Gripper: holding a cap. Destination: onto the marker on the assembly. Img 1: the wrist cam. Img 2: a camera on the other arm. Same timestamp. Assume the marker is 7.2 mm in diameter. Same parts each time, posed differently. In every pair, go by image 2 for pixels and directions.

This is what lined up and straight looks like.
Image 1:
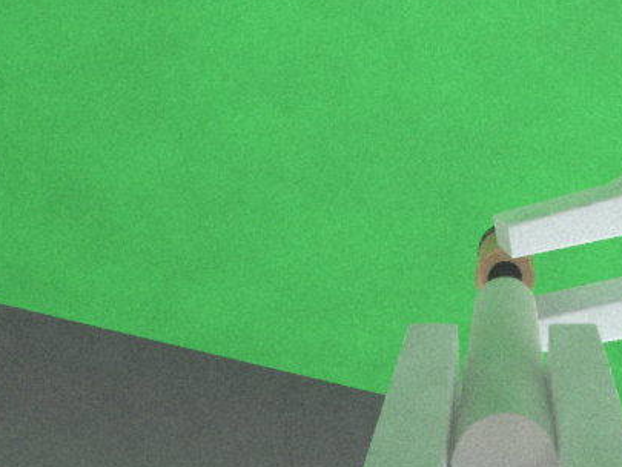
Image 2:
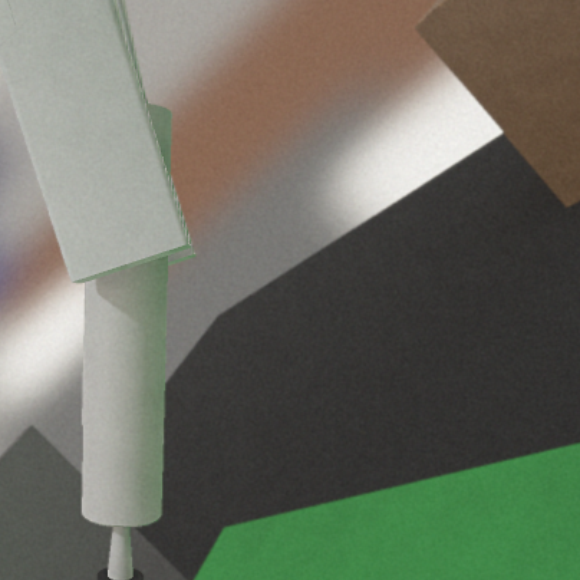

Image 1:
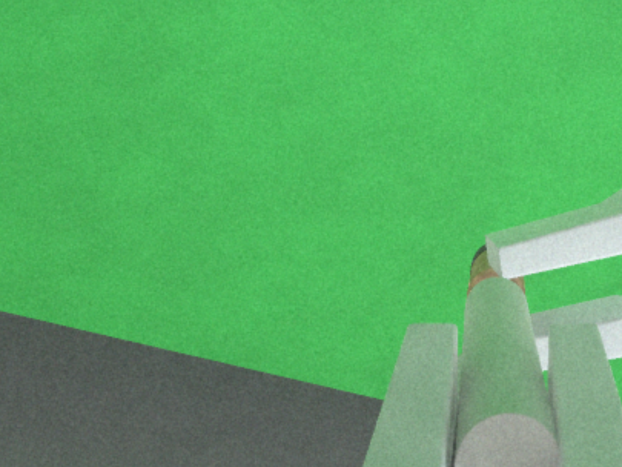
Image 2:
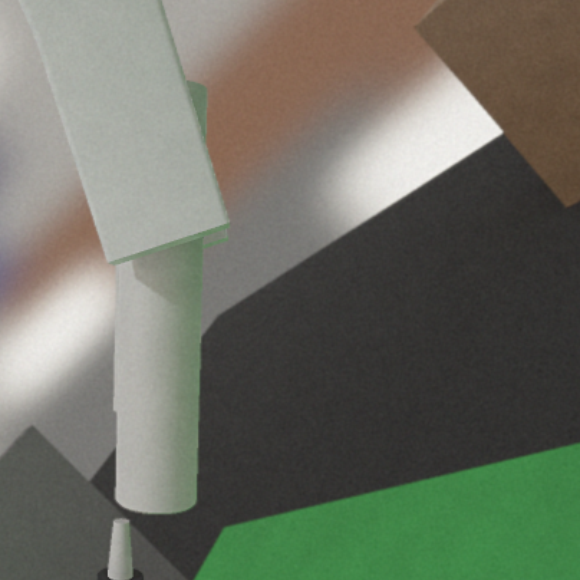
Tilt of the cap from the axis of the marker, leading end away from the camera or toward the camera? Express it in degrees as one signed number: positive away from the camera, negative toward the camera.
+2
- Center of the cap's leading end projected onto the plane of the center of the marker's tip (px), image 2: (155, 524)
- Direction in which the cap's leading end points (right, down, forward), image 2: [-0.02, 1.00, 0.09]
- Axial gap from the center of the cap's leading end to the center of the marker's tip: 3.2 mm
